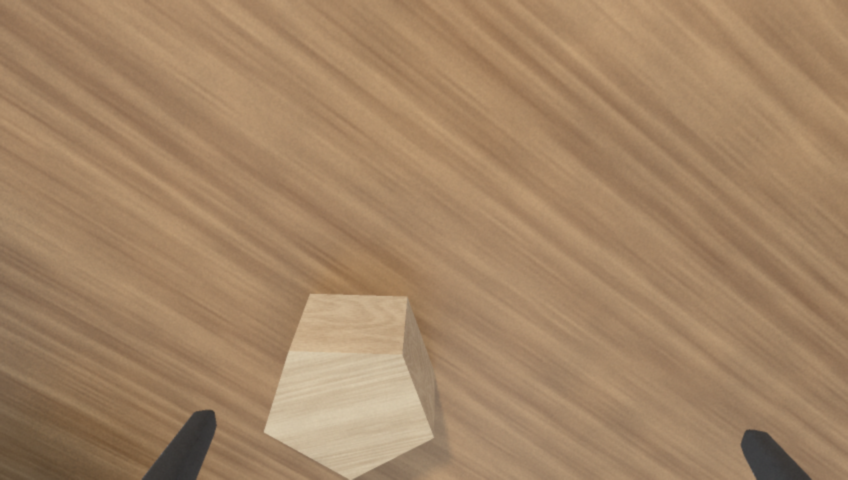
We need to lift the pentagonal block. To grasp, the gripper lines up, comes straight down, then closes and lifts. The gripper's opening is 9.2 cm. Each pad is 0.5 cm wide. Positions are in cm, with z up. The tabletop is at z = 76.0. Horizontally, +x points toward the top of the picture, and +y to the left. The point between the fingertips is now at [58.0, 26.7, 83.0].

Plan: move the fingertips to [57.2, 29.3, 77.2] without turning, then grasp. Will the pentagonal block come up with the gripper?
No

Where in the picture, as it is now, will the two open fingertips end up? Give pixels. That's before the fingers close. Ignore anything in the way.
[193, 288] and [539, 300]

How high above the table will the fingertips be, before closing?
1.2 cm

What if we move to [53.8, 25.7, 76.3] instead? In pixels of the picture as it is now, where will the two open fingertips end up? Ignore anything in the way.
[341, 374] and [644, 385]
